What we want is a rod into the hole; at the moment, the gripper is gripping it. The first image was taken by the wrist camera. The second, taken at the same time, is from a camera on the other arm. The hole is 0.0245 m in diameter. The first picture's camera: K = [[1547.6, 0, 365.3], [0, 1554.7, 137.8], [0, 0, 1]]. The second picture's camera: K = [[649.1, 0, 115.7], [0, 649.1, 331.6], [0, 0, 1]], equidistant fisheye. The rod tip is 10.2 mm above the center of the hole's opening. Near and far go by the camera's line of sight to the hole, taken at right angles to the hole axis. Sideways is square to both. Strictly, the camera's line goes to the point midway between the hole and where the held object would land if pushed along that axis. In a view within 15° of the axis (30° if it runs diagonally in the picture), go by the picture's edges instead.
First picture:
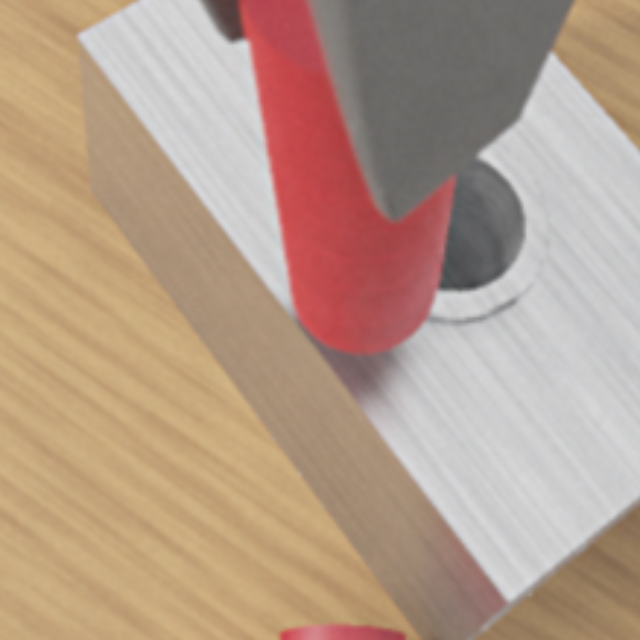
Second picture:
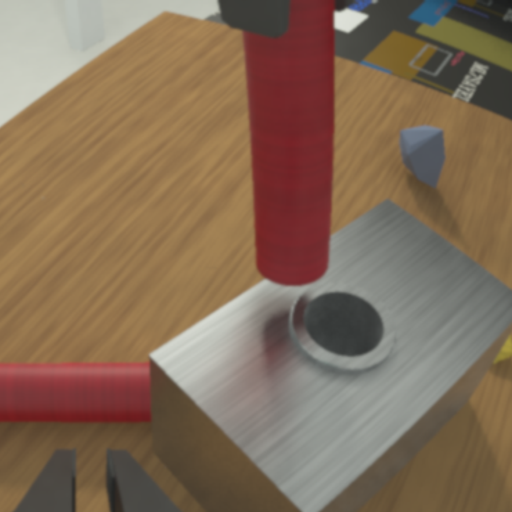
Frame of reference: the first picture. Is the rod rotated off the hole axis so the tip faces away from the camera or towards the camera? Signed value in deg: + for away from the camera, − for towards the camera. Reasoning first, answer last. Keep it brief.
If it were straight, the rod would be seen about 23° from end-on
It's seen about 16° from end-on
Its tail end leans 23 - 16 = 7° towards the camera, so its tip points away from the camera
So: 7
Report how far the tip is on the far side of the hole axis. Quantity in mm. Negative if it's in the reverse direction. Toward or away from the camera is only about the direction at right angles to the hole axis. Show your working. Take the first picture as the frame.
The first picture: tip at [363, 280], hole at [449, 219]
The second picture: tip at [292, 262], hole at [344, 322]
Let g be the gap along the axis, d the offset away from the first picture's camera, and s the offset to the right in the first picture
s ≈ -8.9 mm
In the first picture it looks -12.9 mm out along the axis: 0.44 g + 0.9 d + 0.04 s = -12.9
In the second picture it looks 12.0 mm out along the axis: 0.66 g + 0.07 d - 0.75 s = 12.0
Solving: g = 10.1 mm, d = -18.9 mm
So: -18.9
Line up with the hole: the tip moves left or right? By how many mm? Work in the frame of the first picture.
8.9 mm right
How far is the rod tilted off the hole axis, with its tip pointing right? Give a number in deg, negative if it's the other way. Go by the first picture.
5
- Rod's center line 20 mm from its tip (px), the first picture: [363, 238]
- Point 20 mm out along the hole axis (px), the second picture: [359, 276]
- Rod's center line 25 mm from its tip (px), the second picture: [292, 189]
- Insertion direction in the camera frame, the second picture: [0.06, 0.62, 0.78]
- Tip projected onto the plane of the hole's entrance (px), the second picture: [287, 285]
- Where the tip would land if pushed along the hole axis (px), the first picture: [355, 305]
